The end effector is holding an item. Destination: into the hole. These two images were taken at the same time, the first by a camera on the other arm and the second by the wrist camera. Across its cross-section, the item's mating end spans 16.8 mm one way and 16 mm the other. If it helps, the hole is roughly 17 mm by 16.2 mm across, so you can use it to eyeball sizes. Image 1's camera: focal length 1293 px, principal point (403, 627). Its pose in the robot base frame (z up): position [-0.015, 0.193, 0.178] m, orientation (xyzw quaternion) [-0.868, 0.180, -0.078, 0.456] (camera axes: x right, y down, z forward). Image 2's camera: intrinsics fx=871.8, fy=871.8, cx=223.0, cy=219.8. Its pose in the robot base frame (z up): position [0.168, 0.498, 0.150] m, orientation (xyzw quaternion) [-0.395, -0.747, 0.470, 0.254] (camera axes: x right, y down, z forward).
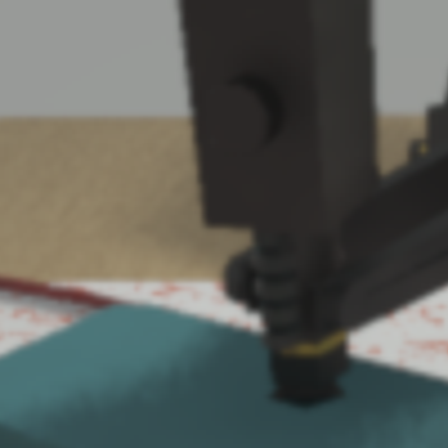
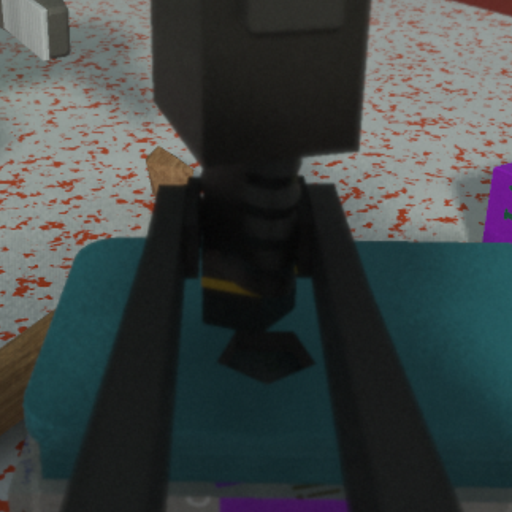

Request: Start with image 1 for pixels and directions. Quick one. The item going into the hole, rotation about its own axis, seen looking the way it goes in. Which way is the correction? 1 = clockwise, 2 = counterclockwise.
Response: 1
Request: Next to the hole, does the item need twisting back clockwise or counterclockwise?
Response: clockwise
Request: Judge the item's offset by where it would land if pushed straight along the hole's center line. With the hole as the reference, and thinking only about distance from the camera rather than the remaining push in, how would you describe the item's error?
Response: Closer to the camera than the target
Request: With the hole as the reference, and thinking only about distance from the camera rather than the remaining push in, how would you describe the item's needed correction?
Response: Further from the camera
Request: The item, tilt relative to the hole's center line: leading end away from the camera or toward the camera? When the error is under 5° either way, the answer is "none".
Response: none
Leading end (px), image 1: (307, 373)
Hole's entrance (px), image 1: (307, 391)
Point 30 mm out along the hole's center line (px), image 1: (296, 250)
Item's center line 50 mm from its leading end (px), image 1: (288, 116)
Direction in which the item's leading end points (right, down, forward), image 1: [0.03, 0.82, 0.57]
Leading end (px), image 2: (244, 309)
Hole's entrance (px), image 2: (265, 353)
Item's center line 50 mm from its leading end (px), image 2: (250, 21)
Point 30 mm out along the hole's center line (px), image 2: (271, 195)
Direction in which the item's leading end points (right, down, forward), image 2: [-0.01, 0.90, 0.43]
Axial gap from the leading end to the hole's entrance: 6.4 mm
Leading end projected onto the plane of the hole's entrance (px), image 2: (243, 340)
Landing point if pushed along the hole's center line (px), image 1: (310, 402)
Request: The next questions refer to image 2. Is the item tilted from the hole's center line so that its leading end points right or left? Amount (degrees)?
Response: 0°
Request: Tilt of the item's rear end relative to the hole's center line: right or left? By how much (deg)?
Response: 0°
